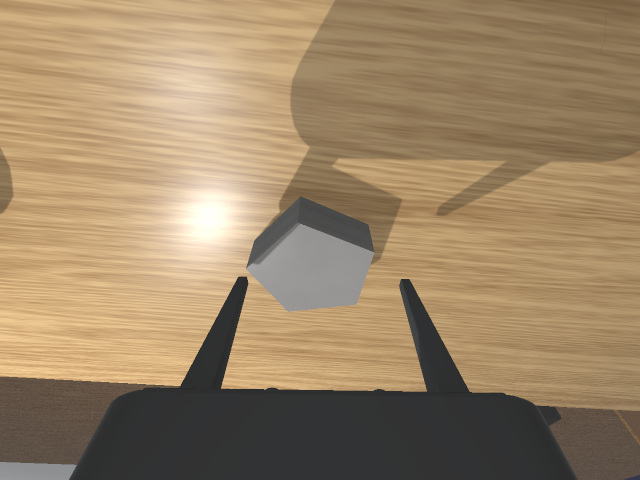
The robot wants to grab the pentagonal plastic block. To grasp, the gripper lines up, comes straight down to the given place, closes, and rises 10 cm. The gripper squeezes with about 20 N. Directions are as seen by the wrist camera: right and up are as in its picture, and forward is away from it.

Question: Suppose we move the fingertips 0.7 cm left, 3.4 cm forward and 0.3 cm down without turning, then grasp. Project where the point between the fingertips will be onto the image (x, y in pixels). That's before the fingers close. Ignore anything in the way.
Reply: (312, 278)

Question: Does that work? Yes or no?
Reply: Yes

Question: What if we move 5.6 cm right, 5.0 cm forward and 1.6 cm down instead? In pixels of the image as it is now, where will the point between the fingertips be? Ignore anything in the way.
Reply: (402, 294)

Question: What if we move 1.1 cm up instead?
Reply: (323, 259)

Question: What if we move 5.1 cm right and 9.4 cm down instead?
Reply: (421, 459)

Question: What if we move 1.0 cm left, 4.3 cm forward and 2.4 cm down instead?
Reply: (308, 307)

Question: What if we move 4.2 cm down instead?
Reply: (323, 361)

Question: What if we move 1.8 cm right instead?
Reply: (357, 281)
